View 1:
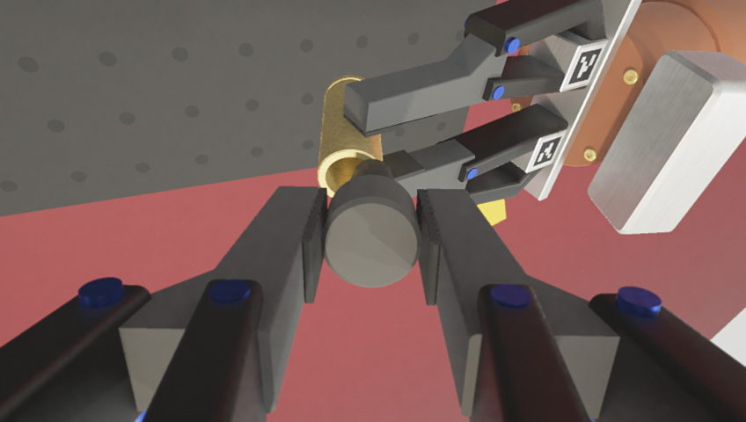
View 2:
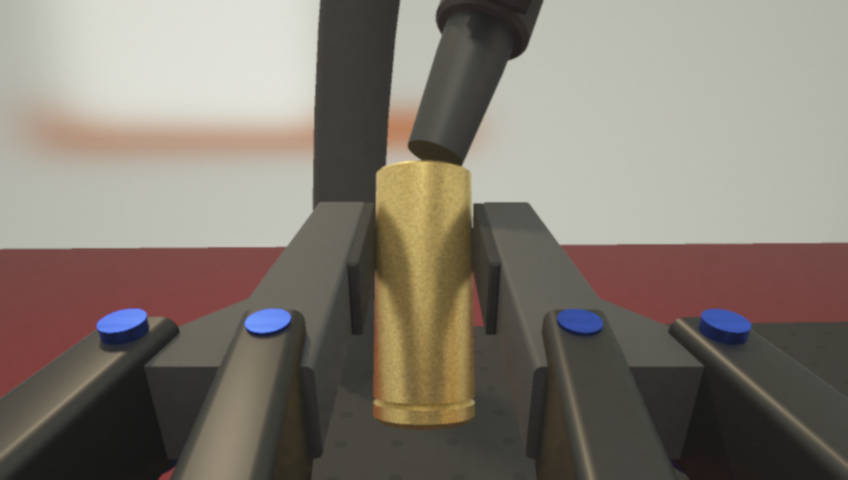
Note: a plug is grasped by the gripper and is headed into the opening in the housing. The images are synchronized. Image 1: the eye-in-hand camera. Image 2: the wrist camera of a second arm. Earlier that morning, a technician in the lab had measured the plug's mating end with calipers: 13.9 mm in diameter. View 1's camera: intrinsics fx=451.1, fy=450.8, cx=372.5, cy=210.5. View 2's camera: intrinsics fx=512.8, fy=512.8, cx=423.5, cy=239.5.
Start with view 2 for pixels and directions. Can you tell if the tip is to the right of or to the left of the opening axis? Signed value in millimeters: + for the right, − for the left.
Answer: 2.1
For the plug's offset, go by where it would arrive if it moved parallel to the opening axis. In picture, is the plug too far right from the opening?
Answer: Yes
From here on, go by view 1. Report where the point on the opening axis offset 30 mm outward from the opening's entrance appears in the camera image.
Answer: (350, 256)
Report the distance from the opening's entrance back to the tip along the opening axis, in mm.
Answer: 2.0 mm
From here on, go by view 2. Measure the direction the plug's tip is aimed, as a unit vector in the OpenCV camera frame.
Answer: [-0.34, 0.92, -0.21]
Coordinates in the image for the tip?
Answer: (434, 155)
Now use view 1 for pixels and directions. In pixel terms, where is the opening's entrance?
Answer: (350, 178)
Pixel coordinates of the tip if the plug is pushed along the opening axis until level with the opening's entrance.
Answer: (372, 173)
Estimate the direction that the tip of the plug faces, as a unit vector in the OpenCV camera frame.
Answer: [0.00, -0.37, 0.93]
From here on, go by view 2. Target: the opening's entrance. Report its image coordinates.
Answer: (424, 173)
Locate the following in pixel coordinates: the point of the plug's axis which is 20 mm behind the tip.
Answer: (468, 64)
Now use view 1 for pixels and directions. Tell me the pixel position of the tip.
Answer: (372, 178)
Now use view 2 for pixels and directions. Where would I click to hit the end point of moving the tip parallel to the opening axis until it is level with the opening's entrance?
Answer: (434, 165)
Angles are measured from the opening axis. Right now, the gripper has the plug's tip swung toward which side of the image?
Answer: Left
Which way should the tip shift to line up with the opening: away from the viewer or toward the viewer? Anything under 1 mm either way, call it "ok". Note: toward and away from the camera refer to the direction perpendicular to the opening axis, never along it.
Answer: away
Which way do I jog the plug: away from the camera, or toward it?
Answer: away
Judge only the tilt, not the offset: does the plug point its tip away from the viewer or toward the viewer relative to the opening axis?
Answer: toward
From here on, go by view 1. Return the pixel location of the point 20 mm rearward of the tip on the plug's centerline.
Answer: (372, 203)
